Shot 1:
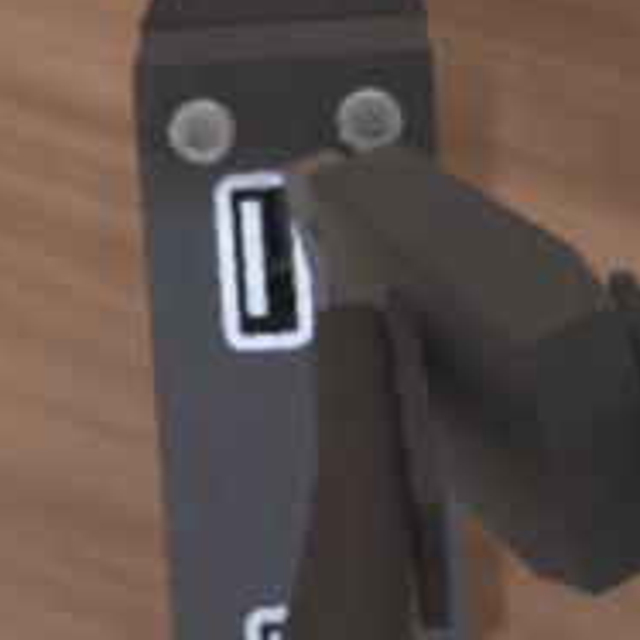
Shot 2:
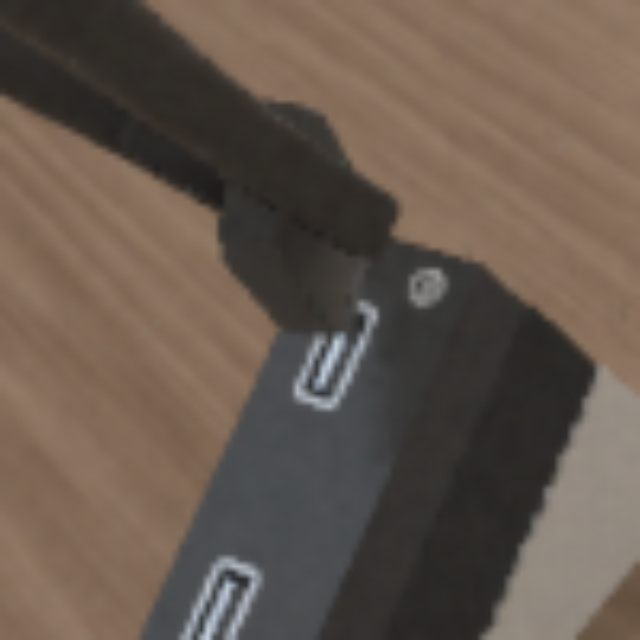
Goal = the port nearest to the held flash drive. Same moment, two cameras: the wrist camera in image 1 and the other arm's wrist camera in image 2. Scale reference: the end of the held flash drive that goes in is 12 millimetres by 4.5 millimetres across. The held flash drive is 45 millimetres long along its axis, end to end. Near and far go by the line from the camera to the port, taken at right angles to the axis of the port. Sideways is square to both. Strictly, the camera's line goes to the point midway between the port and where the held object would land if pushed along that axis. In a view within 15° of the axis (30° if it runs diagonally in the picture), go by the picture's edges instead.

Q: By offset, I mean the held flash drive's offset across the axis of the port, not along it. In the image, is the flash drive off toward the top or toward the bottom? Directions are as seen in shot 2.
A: Top

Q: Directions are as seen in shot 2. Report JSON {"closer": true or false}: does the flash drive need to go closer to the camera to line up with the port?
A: {"closer": false}

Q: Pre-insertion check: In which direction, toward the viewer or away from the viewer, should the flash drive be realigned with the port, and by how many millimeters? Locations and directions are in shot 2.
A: Away from the viewer, 3 mm

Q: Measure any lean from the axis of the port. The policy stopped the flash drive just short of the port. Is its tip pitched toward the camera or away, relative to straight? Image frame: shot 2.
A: Its tip is pitched away from the camera.

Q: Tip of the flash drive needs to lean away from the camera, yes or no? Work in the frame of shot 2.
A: No

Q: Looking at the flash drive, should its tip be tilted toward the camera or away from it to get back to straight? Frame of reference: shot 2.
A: toward

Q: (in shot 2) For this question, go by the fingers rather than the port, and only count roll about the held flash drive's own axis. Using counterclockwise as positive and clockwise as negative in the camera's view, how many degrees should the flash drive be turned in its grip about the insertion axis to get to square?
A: -12.1°

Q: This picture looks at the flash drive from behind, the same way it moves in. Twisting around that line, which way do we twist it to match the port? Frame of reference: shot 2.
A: Clockwise.

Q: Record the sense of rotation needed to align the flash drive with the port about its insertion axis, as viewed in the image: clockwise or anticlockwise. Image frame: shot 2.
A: clockwise

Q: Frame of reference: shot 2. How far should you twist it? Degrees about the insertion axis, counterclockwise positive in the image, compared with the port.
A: -12.2
